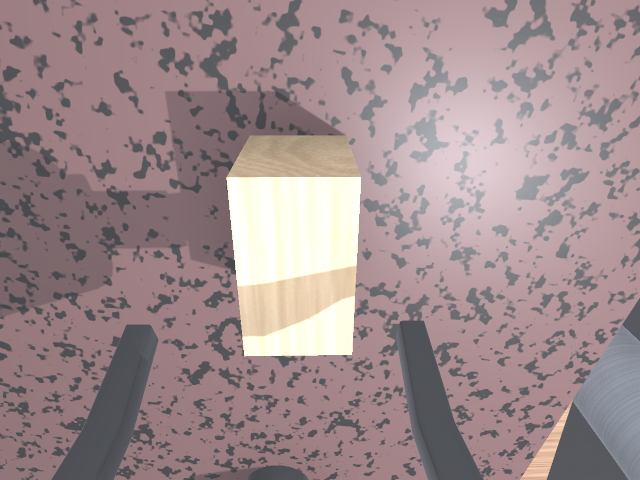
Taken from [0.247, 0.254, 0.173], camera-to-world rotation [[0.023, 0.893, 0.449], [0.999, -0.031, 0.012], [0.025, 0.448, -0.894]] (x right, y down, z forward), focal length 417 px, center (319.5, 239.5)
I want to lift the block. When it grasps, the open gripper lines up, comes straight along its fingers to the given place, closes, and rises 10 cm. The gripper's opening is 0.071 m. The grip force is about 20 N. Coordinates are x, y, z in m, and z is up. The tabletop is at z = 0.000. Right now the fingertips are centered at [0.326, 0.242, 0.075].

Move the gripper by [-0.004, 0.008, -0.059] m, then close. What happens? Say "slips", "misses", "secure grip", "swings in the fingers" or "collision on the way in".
secure grip
